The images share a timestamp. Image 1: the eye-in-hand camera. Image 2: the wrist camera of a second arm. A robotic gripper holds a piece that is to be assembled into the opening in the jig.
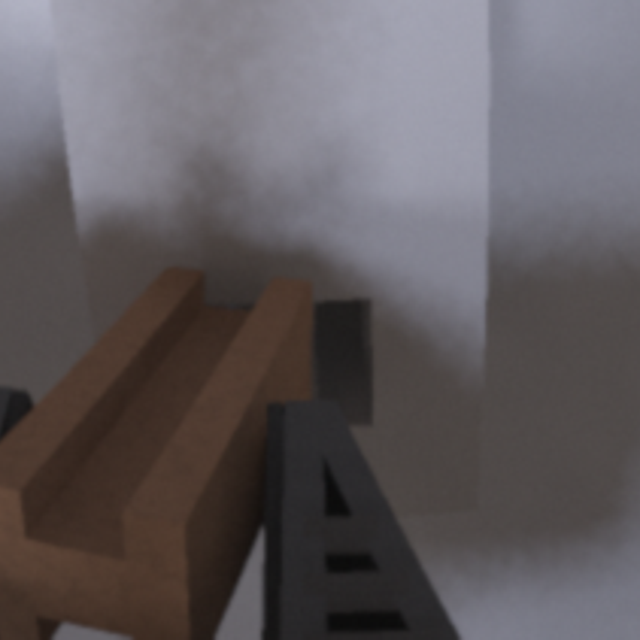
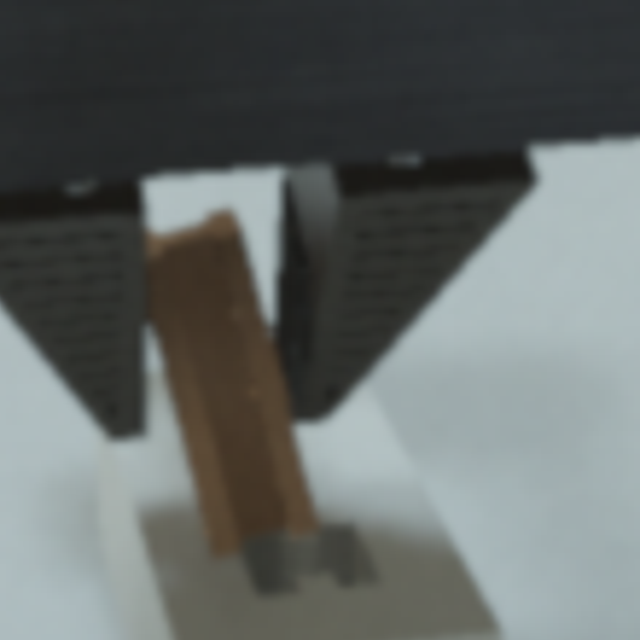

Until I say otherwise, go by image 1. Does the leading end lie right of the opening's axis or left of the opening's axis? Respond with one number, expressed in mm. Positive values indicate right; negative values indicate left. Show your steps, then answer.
Leading end at (238, 340), opening at (292, 368)
Gap along the axis ≈ 2.5 mm
Pushed straight in, it lands at (240, 326)
Its miss has a component of 54.4 px left
Scale that way ≈ 10.12 px/mm
Offset = 54.4 / 10.12 = 5.4 mm
Answer: -5.4
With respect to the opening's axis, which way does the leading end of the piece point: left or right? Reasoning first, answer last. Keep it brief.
Leading end at (238, 340)
30 mm back along its center line: (132, 508)
If it were straight, that would be at (220, 559)
The difference has a component of 88.6 px left
At about 14.28 px/mm, that's 88.6 / 14.28 = 6.2 mm
Its tail end leans asin(6.2 / 30) = 12° that way, so its leading end points right
Answer: Right
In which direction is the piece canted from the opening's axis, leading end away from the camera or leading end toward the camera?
Away
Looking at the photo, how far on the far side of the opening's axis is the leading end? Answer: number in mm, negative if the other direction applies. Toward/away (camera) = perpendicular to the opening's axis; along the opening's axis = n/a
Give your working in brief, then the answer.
Image 1: leading end at (238, 340), opening at (292, 368)
Image 2: leading end at (260, 525), opening at (306, 558)
Let g be the gap along the axis, d the offset away from image 1's camera, and s the offset to the right in image 1
s ≈ -5.4 mm
In image 1 it looks -2.8 mm out along the axis: 0.57 g + 0.82 d + 0.04 s = -2.8
In image 2 it looks 4.3 mm out along the axis: 0.87 g - 0.49 d + 0.05 s = 4.3
Solving: g = 2.5 mm, d = -4.9 mm
Answer: -4.9
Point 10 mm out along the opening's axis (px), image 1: (293, 428)
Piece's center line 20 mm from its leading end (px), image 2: (222, 380)
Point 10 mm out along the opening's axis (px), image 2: (305, 488)
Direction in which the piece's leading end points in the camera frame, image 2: [0.24, 0.95, 0.21]
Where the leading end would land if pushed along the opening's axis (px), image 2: (260, 542)
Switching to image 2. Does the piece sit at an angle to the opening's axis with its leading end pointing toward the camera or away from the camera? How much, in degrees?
6° toward
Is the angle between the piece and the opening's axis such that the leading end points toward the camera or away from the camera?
Toward
